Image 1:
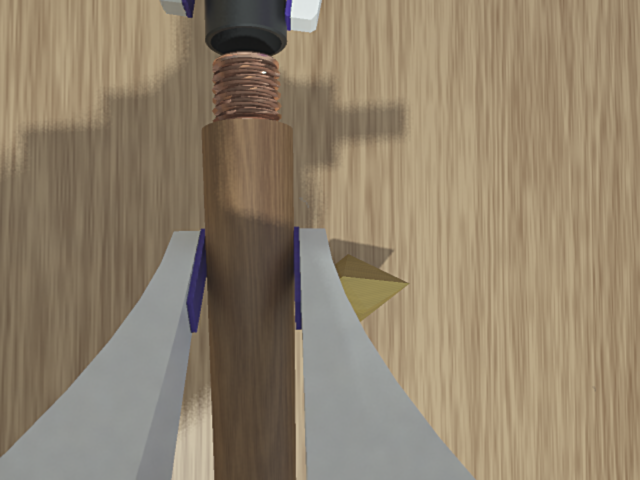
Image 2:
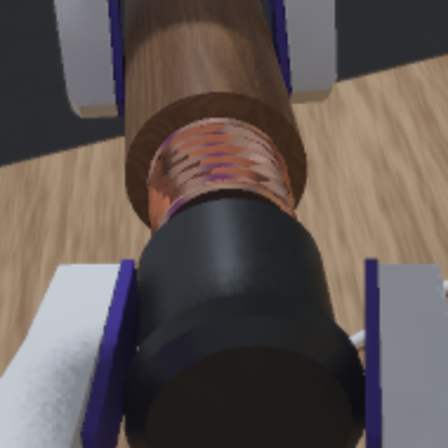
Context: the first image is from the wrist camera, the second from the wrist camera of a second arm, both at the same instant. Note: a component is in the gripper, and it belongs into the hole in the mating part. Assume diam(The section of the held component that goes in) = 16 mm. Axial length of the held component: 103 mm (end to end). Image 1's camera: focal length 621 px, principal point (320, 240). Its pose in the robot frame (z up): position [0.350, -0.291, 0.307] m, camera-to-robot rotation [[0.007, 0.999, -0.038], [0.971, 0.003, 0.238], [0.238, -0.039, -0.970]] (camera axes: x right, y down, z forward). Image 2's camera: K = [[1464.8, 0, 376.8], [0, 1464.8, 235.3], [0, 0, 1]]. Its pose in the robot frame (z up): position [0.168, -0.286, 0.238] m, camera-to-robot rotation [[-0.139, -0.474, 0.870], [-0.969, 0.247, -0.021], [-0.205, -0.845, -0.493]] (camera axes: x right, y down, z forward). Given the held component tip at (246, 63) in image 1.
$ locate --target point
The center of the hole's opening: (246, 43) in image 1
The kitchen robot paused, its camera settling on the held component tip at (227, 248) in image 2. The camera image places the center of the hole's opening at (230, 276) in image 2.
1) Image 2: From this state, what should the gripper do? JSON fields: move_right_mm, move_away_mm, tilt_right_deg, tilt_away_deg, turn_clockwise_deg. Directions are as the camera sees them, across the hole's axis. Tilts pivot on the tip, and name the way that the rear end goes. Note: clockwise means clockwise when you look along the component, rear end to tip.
{"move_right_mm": -0.1, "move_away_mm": 0.2, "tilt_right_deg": 1, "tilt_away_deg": -2, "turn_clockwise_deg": 0}
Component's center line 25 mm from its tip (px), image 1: (248, 169)
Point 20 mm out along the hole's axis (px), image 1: (247, 126)
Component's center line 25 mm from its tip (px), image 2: (211, 138)
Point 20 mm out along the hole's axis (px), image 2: (217, 177)
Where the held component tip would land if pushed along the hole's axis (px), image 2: (231, 274)
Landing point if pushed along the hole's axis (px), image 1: (245, 43)
